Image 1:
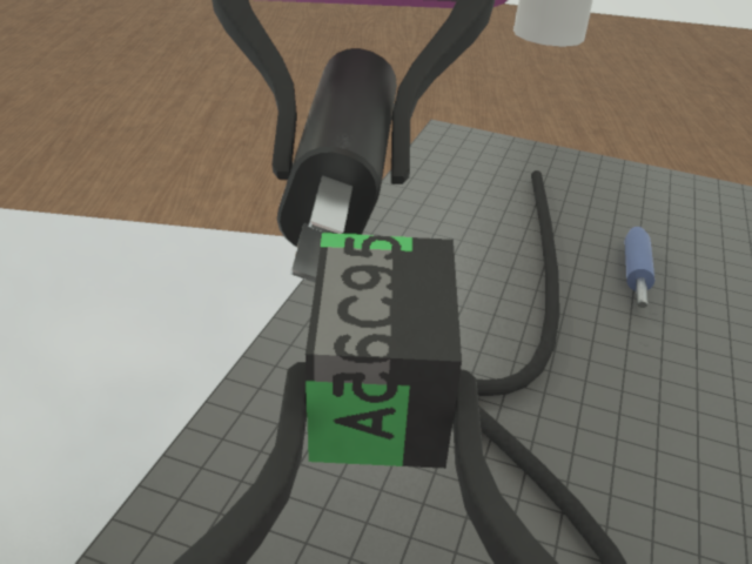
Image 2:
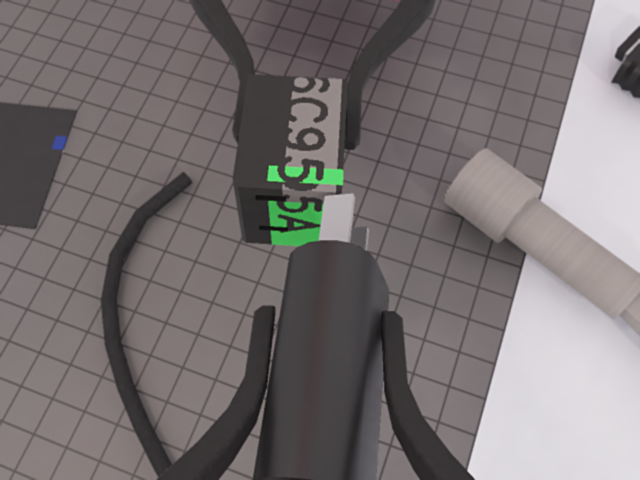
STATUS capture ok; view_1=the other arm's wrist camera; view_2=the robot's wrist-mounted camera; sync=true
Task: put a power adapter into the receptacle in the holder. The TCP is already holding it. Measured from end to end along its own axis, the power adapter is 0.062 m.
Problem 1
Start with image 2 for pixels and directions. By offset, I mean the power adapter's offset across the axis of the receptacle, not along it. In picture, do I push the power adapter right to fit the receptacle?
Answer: No

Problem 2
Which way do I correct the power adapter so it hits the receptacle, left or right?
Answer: left

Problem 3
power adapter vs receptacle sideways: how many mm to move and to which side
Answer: 17.0 mm, left

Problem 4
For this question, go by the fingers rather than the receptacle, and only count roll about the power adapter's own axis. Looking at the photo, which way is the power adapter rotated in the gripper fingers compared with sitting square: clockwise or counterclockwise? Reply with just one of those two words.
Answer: counterclockwise

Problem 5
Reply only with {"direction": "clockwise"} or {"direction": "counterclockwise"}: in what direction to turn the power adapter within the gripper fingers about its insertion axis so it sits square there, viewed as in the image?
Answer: {"direction": "clockwise"}

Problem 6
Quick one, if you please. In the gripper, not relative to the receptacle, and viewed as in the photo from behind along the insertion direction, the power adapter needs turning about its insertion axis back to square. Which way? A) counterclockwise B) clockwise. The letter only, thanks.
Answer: B

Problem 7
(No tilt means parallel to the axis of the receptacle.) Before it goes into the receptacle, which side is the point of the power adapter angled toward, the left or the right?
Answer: It's angled toward the right.

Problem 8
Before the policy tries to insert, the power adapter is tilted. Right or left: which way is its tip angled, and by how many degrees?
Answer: Right, 3 degrees

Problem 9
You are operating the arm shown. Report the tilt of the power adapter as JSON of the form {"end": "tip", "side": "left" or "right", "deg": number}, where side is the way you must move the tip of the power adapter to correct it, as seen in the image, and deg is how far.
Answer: {"end": "tip", "side": "left", "deg": 3}

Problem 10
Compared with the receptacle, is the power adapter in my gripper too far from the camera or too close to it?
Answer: It's too close to the camera.

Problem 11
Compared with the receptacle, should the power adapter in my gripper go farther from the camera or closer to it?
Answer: It should go farther from the camera.

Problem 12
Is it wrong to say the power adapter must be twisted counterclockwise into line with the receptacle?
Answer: Yes

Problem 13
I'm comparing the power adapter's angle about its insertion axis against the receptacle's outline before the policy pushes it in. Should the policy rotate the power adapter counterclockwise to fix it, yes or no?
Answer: No.
